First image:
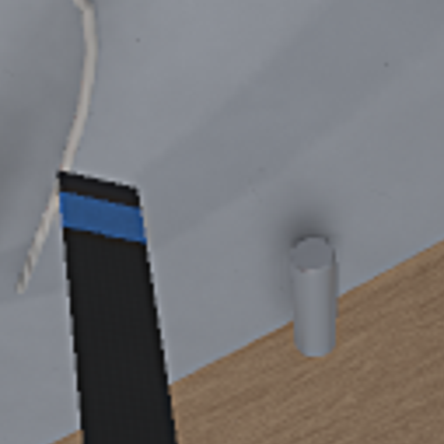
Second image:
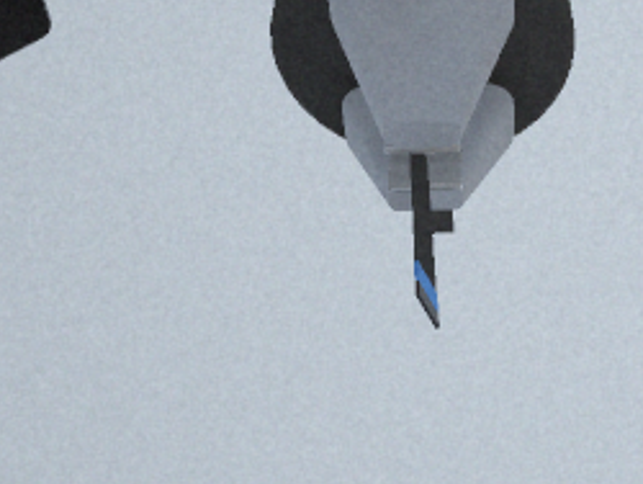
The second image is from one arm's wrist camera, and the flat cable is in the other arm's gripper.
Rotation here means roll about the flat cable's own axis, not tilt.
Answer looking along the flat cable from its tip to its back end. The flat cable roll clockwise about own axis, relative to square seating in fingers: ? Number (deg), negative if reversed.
-19
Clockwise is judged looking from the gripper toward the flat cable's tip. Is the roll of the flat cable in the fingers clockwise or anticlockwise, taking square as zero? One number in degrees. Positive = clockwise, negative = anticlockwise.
+19
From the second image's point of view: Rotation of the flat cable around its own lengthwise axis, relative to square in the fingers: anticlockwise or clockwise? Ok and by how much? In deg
anticlockwise, 19°
